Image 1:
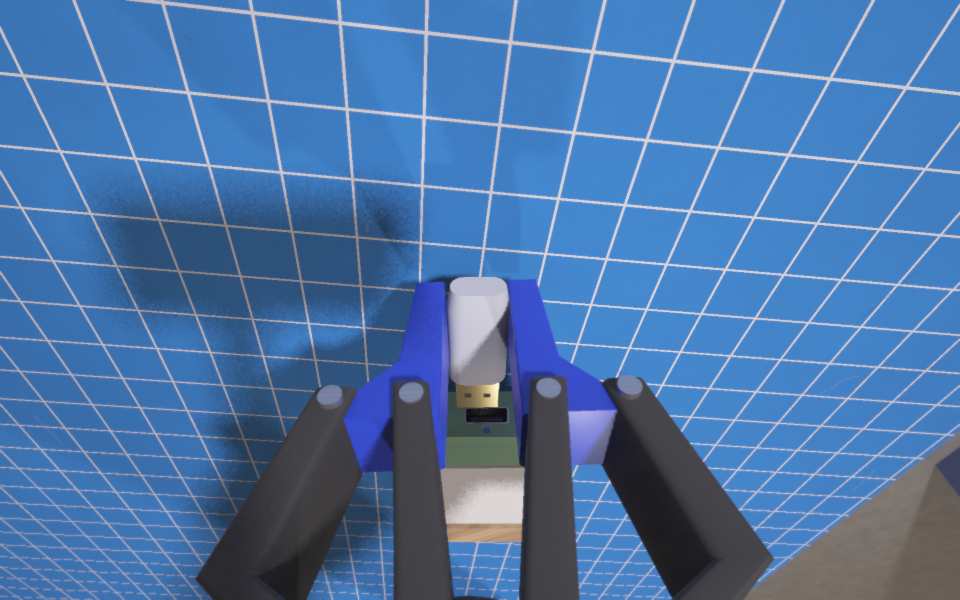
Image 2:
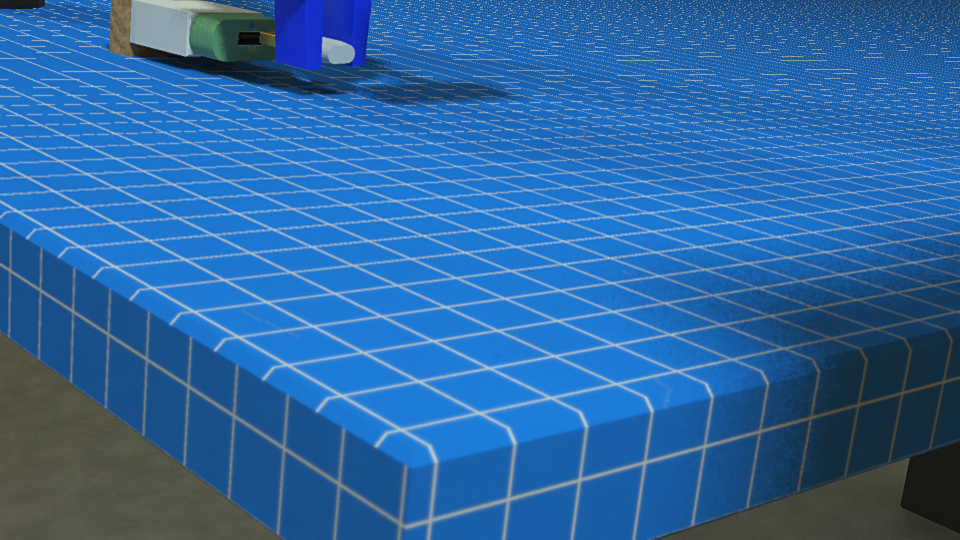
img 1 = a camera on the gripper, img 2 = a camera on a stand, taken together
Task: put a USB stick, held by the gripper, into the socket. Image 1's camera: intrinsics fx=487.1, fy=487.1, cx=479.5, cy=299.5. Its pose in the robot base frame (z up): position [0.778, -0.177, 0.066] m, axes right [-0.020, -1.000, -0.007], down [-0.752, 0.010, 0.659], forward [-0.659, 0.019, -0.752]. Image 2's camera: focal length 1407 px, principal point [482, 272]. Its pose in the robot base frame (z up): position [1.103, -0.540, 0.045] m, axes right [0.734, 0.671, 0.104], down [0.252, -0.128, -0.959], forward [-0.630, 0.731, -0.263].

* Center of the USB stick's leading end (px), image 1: [477, 401]
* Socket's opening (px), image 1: [486, 415]
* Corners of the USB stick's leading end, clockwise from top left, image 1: [456, 395], [497, 395], [498, 407], [456, 408]
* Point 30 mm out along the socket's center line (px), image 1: [485, 348]
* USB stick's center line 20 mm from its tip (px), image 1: [477, 354]
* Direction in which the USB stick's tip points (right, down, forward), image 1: [-0.01, 0.76, 0.66]
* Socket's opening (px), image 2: [250, 38]
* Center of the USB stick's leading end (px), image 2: [271, 37]
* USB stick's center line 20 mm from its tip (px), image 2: [302, 44]
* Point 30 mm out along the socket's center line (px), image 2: [299, 49]
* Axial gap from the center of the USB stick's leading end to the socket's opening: 9.5 mm
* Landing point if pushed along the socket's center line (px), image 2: [256, 33]
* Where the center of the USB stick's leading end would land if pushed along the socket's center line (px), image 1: [477, 420]
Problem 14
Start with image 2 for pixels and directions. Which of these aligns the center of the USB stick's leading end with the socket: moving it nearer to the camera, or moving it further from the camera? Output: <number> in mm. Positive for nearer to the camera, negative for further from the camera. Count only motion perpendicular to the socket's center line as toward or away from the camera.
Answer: 2.3
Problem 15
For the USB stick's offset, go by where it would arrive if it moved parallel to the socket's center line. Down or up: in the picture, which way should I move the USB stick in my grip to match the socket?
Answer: down
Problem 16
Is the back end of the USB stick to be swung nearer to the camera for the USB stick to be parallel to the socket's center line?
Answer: No
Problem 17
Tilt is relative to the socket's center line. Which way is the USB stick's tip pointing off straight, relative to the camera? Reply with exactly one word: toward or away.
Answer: away
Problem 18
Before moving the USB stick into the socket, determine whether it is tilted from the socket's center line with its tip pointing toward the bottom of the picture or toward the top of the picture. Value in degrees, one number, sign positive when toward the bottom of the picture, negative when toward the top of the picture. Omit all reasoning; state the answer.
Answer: -0.6
